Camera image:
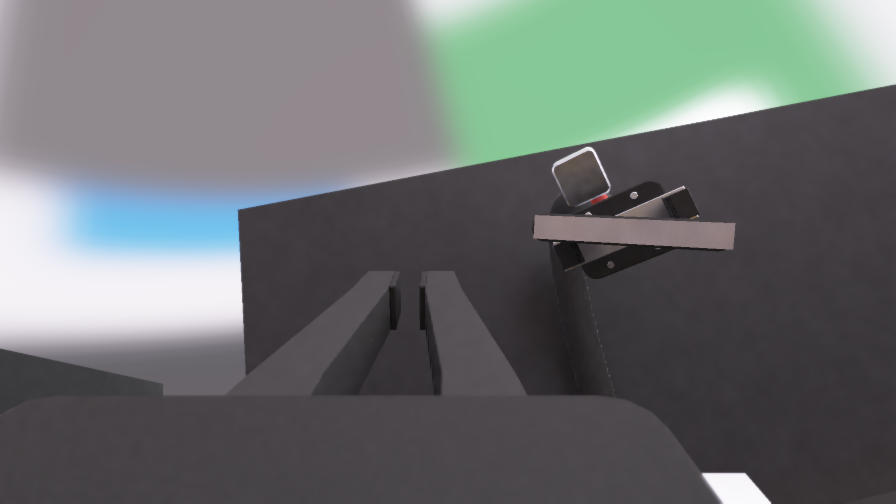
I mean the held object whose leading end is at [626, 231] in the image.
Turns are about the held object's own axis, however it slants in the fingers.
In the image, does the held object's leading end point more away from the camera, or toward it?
toward

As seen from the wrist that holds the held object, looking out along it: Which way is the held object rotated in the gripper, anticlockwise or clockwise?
anticlockwise

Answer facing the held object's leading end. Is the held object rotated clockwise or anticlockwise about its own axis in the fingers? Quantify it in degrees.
27° clockwise
